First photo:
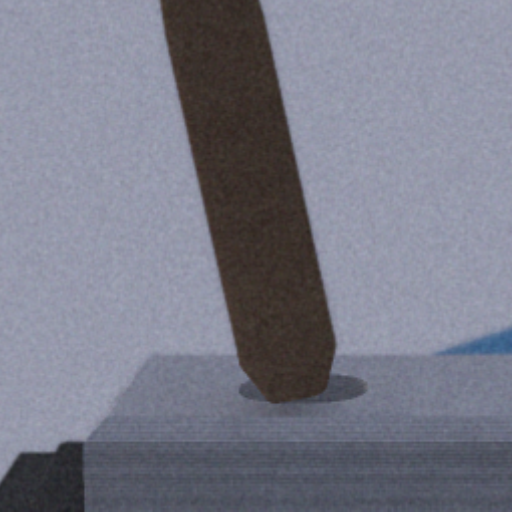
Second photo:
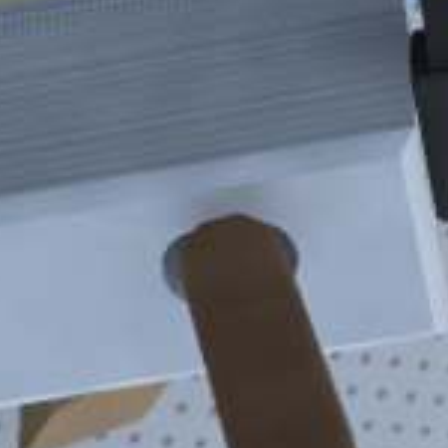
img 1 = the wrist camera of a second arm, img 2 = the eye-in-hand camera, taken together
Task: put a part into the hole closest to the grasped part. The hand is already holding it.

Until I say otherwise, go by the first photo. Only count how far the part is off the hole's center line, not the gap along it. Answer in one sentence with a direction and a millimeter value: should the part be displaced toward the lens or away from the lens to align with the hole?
It should be displaced 4 mm away from the lens.
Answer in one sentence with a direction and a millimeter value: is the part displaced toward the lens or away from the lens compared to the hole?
It is displaced 4 mm toward the lens.
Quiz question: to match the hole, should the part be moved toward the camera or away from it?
Away from it
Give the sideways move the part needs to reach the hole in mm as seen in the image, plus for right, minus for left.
+1 mm
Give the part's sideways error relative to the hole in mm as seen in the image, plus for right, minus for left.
-1 mm
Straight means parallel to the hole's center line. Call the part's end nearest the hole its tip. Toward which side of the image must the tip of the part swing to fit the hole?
Left
